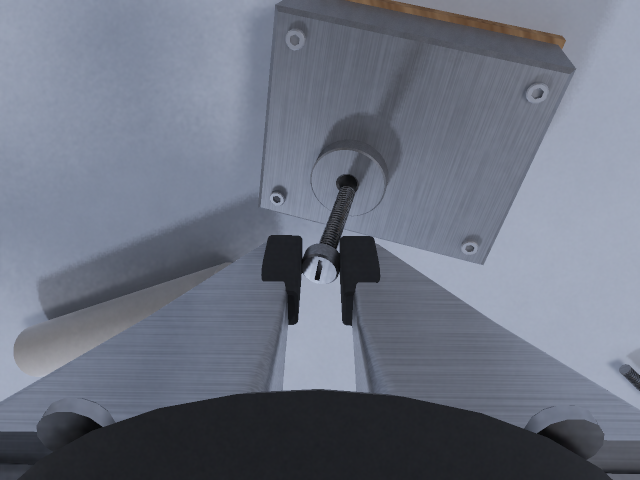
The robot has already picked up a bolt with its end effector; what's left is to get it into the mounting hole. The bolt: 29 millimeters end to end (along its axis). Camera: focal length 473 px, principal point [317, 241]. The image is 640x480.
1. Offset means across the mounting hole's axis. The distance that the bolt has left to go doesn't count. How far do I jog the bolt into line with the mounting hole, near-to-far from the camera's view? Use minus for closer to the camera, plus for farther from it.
-2.0 mm
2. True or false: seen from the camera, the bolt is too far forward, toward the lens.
False
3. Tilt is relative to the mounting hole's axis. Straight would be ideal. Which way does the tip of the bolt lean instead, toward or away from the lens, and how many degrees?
Toward the lens, 2°
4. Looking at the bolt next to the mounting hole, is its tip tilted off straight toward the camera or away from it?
Its tip is tilted off toward the camera.
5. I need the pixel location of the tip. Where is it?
[347, 192]
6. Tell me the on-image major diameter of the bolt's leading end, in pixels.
16 px
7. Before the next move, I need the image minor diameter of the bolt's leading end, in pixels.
14 px
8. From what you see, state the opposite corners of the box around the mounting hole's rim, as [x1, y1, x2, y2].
[338, 175, 356, 192]
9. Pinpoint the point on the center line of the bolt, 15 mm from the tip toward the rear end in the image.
[334, 228]
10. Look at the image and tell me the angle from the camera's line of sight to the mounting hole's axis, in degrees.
30°
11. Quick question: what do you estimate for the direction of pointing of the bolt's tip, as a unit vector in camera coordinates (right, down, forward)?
[0.23, -0.59, 0.77]
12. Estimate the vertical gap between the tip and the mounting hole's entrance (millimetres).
0.2 mm
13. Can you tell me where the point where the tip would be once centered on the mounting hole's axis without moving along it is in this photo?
[347, 184]
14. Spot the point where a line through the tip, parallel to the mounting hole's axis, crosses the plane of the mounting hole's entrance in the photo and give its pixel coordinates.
[347, 192]
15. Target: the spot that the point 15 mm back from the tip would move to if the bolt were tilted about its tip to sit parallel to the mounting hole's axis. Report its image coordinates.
[334, 226]
